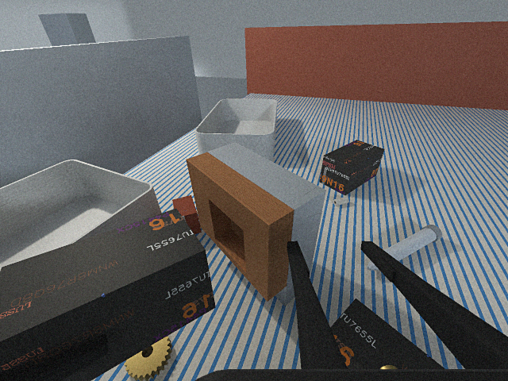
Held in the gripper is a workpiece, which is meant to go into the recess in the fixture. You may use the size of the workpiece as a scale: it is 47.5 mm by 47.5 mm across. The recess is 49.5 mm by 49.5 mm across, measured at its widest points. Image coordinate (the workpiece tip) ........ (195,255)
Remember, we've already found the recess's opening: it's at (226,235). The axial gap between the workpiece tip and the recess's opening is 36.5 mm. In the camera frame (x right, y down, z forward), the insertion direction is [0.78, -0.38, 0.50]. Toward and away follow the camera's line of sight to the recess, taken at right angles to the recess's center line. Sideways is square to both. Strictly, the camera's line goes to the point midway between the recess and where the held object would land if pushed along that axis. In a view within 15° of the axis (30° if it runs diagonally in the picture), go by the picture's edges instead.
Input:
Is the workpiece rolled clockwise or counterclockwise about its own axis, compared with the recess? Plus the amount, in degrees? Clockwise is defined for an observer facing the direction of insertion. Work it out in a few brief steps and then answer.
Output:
Across its tip, its midline runs from (189,226) to (200,281)
Matched to the recess, that would run from (190,228) to (199,279)
So it's rolled about 5° counterclockwise
So: Counterclockwise, 5°

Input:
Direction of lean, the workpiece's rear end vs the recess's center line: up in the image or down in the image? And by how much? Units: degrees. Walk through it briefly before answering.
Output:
Tip at (195,255)
50 mm back along its center line: (107,295)
If it were straight, that would be at (110,304)
The difference has a component of 9.7 px up in the image
At about 1.89 px/mm, that's 9.7 / 1.89 = 5.1 mm
Its rear end leans asin(5.1 / 50) = 6° that way, so its tip points down in the image
So: Up, 6°

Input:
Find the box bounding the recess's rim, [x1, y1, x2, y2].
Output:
[208, 198, 246, 272]

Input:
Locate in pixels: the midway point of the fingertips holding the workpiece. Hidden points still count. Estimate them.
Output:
(97,300)

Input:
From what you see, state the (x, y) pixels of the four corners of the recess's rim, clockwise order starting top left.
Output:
(208,198), (243,230), (246,272), (215,238)

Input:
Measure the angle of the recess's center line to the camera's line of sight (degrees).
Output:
71°

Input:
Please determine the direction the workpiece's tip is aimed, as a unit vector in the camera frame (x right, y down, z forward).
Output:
[0.83, -0.30, 0.47]

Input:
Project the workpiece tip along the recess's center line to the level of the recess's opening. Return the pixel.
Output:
(241,229)
